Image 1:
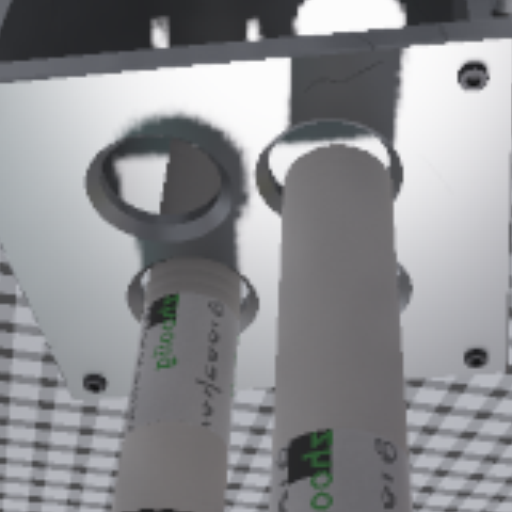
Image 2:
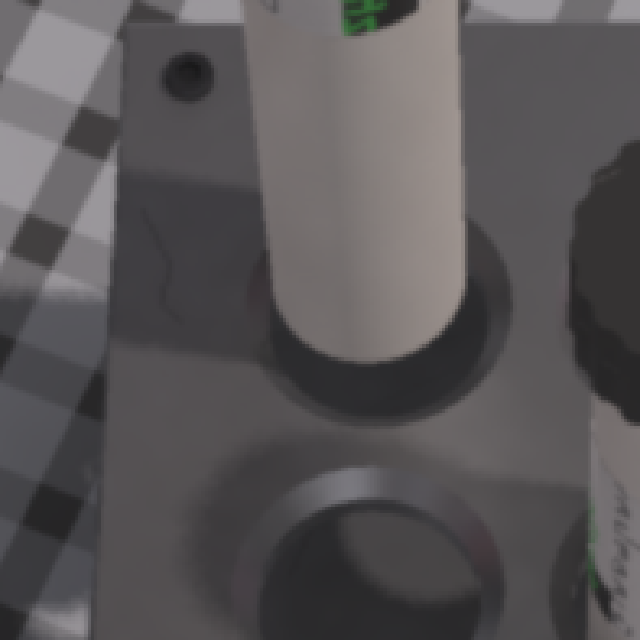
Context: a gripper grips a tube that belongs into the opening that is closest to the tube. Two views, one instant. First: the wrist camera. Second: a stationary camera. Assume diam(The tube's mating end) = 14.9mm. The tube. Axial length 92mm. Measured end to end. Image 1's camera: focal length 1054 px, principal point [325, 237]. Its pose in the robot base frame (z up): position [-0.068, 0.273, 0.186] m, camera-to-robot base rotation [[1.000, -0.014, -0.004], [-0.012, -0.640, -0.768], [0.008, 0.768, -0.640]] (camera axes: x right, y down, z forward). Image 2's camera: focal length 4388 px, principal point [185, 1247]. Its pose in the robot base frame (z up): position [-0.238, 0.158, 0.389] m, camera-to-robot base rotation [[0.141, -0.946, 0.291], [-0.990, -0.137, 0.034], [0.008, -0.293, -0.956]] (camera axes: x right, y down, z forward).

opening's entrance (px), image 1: [329, 177]
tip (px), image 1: [337, 181]
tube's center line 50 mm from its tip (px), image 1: [340, 503]
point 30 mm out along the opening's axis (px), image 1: [329, 346]
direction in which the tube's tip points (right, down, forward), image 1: [0.00, -0.71, 0.70]
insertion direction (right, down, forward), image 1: [0.00, -0.71, 0.70]
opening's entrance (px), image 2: [378, 307]
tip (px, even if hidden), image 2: [369, 282]
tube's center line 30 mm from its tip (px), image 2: [354, 68]
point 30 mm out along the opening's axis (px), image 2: [364, 96]
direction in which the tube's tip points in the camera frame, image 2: [0.08, 0.30, 0.95]
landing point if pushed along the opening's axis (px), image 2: [370, 293]
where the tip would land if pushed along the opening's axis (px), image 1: [337, 173]
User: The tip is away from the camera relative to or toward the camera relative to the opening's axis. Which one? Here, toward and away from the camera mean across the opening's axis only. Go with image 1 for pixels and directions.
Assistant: toward
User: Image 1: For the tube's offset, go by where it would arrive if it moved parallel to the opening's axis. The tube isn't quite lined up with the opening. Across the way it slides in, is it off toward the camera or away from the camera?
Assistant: toward
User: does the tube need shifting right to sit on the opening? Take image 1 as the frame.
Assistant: no
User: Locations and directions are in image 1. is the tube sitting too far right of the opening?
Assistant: yes
